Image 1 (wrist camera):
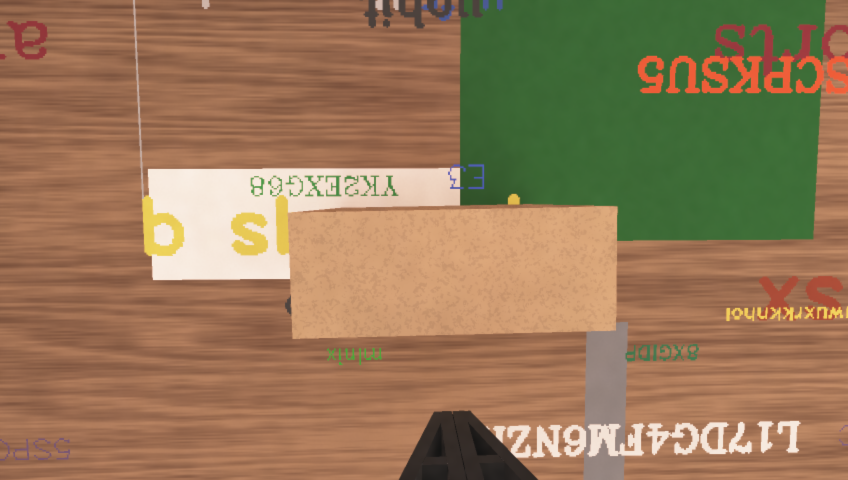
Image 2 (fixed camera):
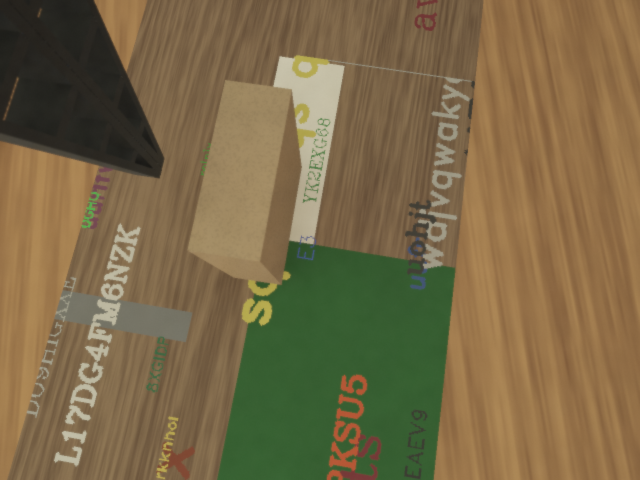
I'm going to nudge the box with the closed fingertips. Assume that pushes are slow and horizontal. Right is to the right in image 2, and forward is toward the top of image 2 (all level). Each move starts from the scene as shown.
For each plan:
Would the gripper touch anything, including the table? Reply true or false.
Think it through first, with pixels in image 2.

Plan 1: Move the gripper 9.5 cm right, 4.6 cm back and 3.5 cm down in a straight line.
Path of the gripper's tip: (150, 166) to (358, 278)
Height above the table: 7.1 cm to 3.6 cm
After 2.7 cm, a finger hits the box at (201, 186).
Answer: true

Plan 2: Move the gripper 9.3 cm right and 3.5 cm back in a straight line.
Path of the gripper's tip: (150, 166) to (359, 244)
Height above the table: 7.1 cm to 7.1 cm
After 2.5 cm, a finger hits the box at (202, 182).
Answer: true
